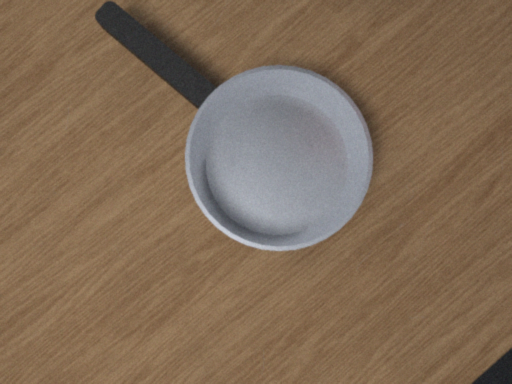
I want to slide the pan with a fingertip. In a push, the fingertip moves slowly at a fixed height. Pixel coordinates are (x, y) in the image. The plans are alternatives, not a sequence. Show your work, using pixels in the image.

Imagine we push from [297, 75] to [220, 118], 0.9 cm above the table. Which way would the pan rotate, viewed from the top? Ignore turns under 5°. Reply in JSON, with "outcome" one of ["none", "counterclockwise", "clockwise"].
Center of mass: [269, 155]
Looking along the push, its line passes 5.1 cm right of the center of mass.
Pushing on the right turns it counterclockwise.
Answer: {"outcome": "counterclockwise"}

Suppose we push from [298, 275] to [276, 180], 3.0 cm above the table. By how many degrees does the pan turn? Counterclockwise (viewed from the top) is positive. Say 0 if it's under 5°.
Center of mass: [269, 155]
The line of the push goes through the center of mass.
That leaves almost no lever to turn it.
Answer: 0

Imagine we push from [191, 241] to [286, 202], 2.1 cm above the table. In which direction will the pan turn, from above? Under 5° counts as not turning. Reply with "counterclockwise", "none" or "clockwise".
Center of mass: [269, 155]
Looking along the push, its line passes 4.4 cm right of the center of mass.
Pushing on the right turns it counterclockwise.
Answer: counterclockwise

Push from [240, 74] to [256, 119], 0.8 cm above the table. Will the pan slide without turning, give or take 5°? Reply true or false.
Center of mass: [269, 155]
Looking along the push, its line passes 0.1 cm left of the center of mass.
That leaves almost no lever to turn it.
Answer: true

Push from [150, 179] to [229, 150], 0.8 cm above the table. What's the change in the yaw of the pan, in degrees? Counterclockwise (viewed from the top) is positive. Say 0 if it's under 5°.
Center of mass: [269, 155]
Looking along the push, its line passes 1.7 cm left of the center of mass.
Pushing on the left turns it clockwise.
Answer: -14

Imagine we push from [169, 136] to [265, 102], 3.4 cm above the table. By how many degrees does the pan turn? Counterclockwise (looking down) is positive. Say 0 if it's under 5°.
Center of mass: [269, 155]
Looking along the push, its line passes 4.0 cm left of the center of mass.
Pushing on the left turns it clockwise.
Answer: -37

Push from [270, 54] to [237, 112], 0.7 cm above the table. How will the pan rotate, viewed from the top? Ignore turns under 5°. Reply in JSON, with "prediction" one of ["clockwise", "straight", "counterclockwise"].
Center of mass: [269, 155]
Looking along the push, its line passes 4.4 cm right of the center of mass.
Pushing on the right turns it counterclockwise.
Answer: {"prediction": "counterclockwise"}
